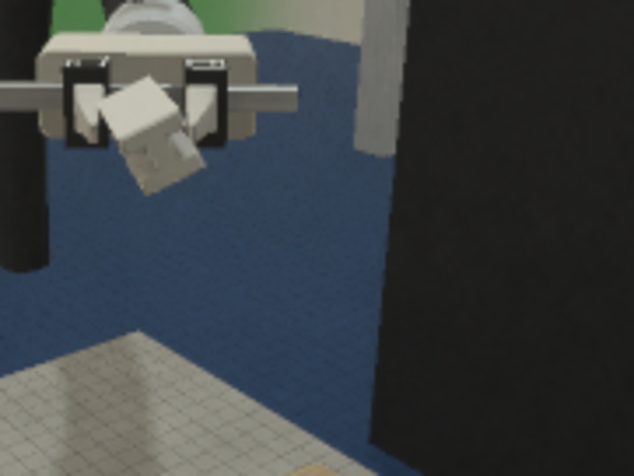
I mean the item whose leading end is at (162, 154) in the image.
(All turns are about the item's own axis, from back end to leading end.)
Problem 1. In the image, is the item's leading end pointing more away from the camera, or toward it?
toward

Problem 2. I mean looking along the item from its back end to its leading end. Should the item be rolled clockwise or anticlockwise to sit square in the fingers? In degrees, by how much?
24.6° anticlockwise
